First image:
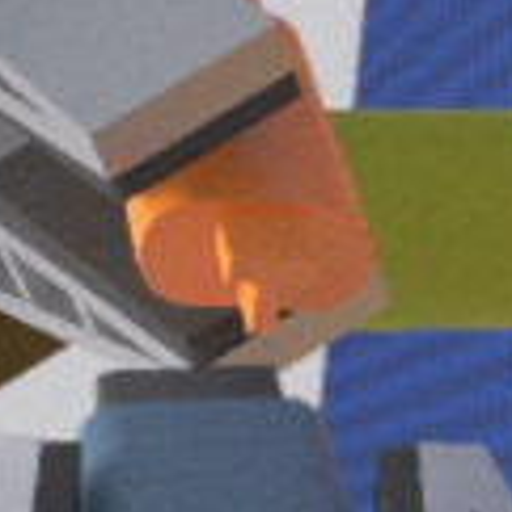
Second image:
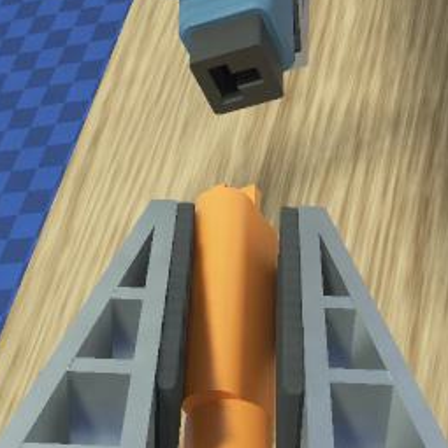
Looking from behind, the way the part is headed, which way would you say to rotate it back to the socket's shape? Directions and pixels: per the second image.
Clockwise.

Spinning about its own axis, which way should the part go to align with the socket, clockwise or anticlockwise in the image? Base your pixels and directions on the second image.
It should go clockwise.

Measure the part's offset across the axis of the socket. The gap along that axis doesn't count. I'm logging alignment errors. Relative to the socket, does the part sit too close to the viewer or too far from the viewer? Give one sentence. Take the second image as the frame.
It sits too far from the viewer.

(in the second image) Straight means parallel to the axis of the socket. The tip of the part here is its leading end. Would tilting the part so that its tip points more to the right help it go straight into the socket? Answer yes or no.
no

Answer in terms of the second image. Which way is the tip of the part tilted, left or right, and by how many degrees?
Right, 2.1 degrees
